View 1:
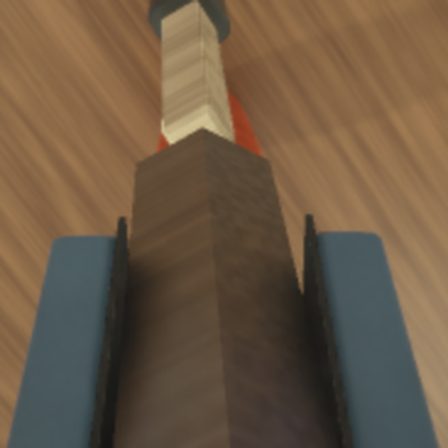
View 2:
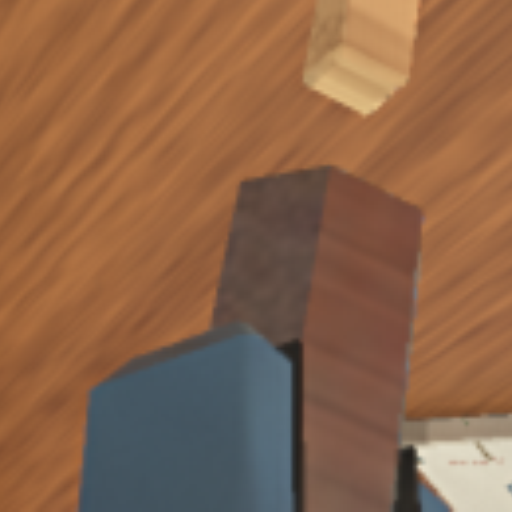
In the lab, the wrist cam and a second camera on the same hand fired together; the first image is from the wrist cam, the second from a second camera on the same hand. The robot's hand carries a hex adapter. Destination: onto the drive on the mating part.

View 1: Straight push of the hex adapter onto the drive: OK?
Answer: Yes. It's lined up and straight, so push it straight on.
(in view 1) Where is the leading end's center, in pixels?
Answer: [203, 194]
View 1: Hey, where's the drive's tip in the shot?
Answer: [199, 141]
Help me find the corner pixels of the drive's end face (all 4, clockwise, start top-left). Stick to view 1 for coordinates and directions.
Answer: [166, 134], [207, 111], [231, 148], [191, 170]
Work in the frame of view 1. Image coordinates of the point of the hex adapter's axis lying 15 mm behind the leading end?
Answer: [211, 299]
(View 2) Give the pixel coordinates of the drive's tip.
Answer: [353, 86]
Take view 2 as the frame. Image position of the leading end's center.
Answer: [331, 221]
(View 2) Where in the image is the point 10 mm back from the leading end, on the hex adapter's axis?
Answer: [309, 363]
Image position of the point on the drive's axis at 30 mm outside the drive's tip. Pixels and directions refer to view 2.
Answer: [285, 510]
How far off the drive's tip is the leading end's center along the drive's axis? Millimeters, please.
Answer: 10.9 mm
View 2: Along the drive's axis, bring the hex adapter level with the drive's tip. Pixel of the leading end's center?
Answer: [353, 87]
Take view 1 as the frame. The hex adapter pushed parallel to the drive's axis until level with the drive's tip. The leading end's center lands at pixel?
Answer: [198, 140]
